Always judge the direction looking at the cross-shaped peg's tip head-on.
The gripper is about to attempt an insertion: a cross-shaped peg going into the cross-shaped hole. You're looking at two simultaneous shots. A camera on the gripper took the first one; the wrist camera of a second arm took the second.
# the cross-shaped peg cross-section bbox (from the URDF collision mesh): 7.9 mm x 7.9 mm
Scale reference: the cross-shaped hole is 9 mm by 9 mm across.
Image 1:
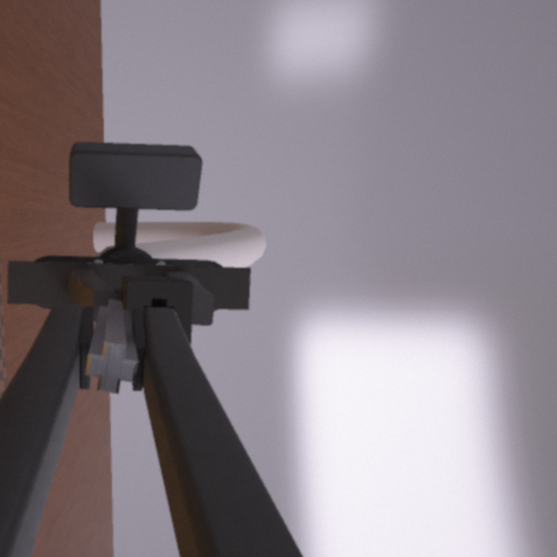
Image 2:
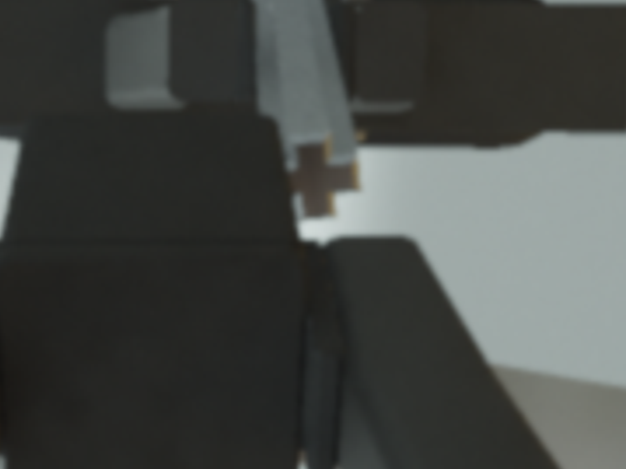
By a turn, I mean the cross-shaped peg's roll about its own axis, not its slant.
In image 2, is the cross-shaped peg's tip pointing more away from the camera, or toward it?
Toward
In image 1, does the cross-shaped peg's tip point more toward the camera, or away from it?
Away
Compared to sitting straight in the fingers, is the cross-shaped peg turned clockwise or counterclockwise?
Counterclockwise
